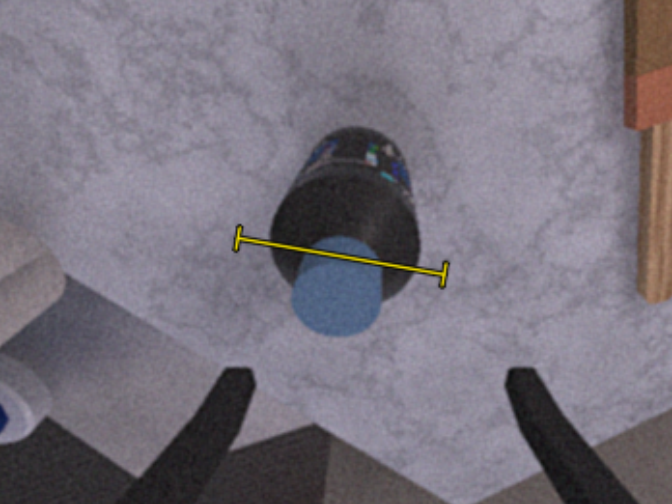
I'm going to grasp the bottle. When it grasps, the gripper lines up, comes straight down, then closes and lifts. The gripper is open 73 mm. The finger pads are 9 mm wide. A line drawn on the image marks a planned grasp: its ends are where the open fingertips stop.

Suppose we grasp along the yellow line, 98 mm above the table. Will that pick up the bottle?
Yes.
